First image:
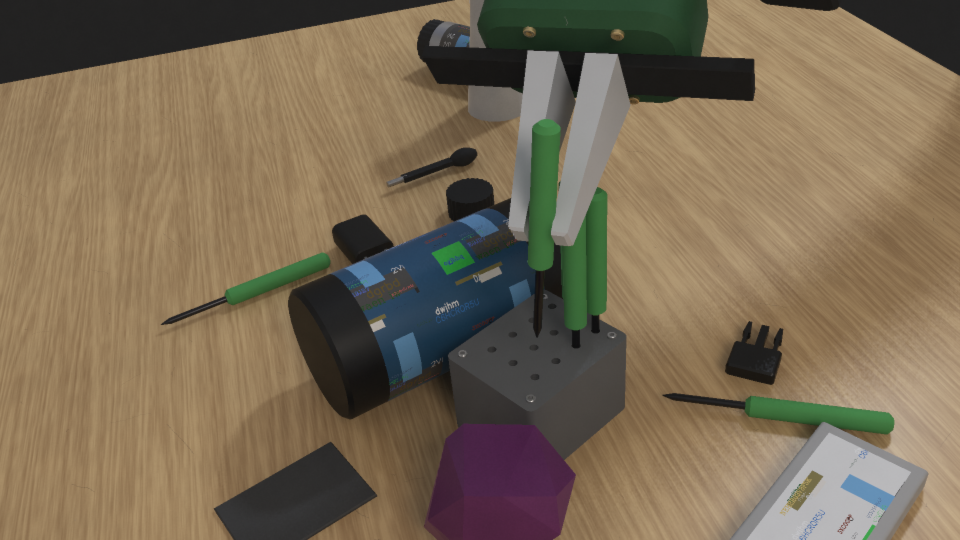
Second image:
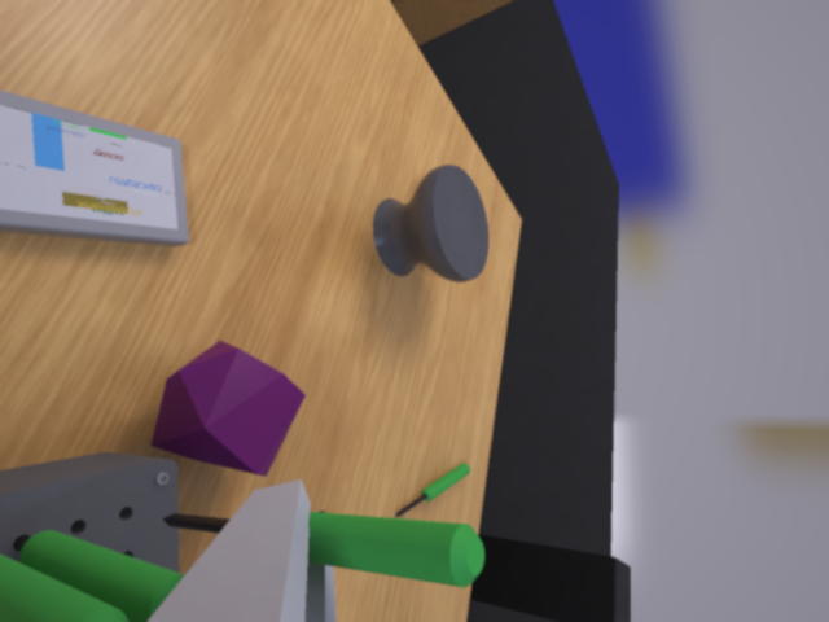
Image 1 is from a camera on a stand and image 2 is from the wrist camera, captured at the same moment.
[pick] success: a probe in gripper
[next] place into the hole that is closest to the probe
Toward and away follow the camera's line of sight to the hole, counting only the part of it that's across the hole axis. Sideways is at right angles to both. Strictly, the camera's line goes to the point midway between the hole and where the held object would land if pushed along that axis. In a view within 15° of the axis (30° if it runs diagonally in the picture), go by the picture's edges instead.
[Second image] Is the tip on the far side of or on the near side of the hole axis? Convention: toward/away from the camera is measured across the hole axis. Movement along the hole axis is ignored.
near side
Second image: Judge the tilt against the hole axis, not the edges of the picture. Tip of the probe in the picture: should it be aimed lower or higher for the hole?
higher
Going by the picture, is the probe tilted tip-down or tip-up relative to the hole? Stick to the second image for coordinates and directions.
tip-down
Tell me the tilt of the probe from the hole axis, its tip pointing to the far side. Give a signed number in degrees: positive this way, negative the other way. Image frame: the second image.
3.4
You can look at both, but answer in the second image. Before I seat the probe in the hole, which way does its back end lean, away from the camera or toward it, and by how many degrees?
Toward the camera, by 3.4 degrees.
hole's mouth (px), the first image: [535, 376]
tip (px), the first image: [537, 337]
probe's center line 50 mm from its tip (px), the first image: [541, 238]
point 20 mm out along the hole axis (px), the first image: [533, 341]
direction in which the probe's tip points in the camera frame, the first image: [0.01, 0.78, 0.63]
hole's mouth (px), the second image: [126, 513]
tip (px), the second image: [163, 519]
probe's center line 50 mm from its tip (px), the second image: [281, 533]
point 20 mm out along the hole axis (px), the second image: [162, 522]
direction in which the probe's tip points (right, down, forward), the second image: [-0.80, 0.18, 0.57]
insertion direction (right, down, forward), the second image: [-0.83, 0.10, 0.55]
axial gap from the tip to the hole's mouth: 22.3 mm
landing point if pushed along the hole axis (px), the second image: [123, 509]
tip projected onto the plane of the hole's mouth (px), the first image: [539, 377]
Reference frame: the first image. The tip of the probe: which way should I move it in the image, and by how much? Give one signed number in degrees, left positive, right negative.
-4.2°
